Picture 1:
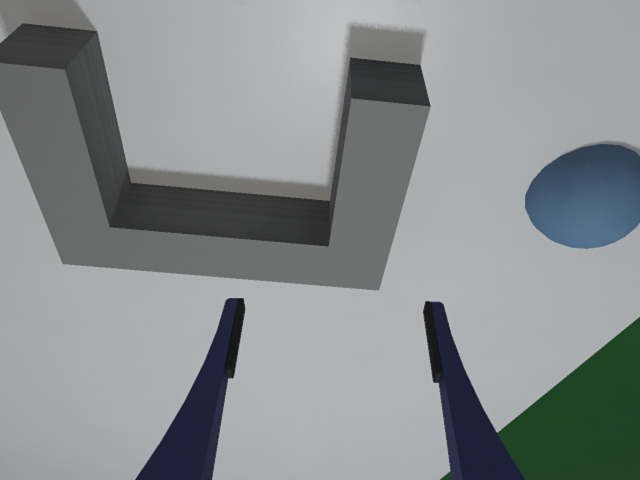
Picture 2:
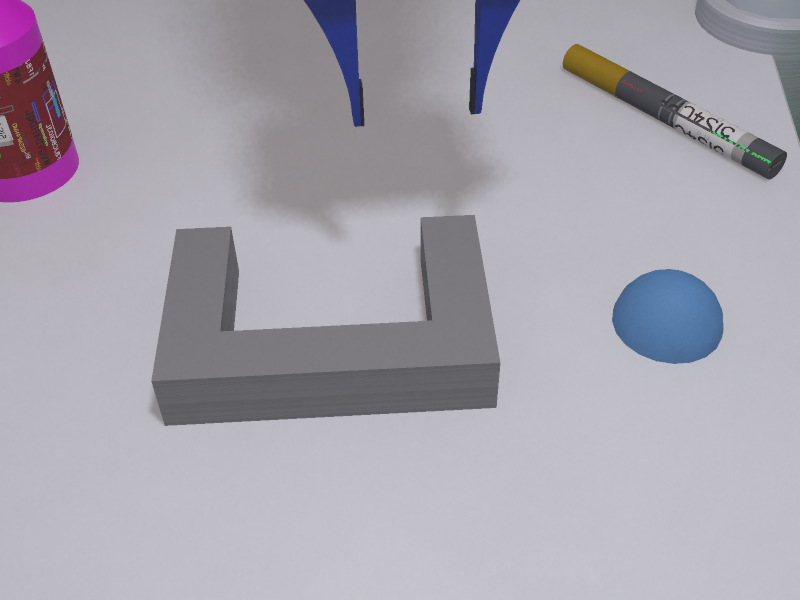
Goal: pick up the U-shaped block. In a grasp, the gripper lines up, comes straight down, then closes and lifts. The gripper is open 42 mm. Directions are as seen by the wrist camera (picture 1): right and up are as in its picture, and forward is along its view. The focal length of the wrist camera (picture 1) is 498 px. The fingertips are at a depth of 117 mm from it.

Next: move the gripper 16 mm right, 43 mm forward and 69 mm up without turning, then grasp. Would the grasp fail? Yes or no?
Yes

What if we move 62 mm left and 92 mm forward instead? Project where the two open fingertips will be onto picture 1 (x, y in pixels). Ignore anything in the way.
[129, 275] and [228, 276]

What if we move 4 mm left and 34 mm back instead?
[190, 328] and [442, 332]
